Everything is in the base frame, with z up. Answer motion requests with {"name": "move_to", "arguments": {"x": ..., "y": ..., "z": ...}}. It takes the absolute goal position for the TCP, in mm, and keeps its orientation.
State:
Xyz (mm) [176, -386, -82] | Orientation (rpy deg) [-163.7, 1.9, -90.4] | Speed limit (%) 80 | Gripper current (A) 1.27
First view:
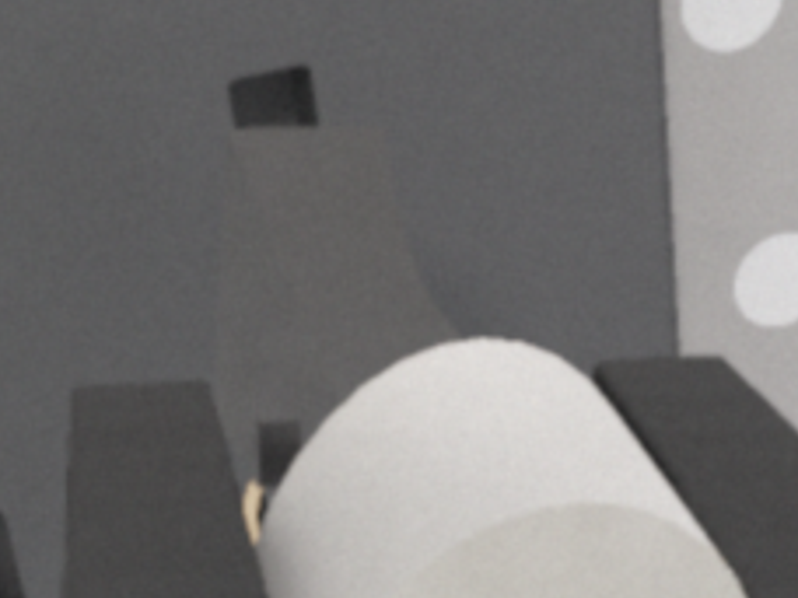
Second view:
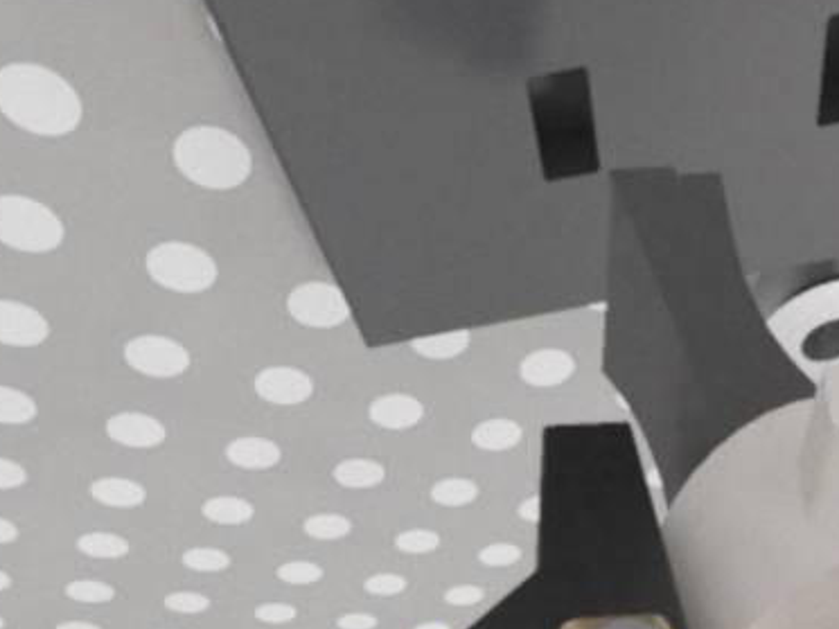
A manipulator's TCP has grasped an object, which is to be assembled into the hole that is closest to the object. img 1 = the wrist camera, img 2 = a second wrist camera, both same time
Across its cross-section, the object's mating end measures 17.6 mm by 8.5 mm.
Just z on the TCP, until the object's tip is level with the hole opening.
{"name": "move_to", "arguments": {"x": 176, "y": -386, "z": -107}}
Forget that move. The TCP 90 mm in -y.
{"name": "move_to", "arguments": {"x": 176, "y": -476, "z": -82}}
